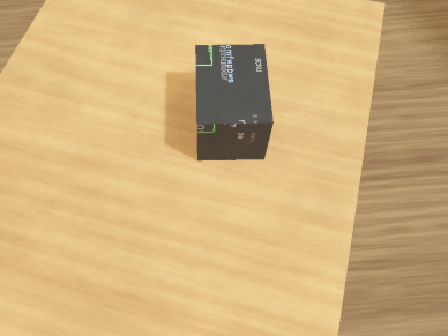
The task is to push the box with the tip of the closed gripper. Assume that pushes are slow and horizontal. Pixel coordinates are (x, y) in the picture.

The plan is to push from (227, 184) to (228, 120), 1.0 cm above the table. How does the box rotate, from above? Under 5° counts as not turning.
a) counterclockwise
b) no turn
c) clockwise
b
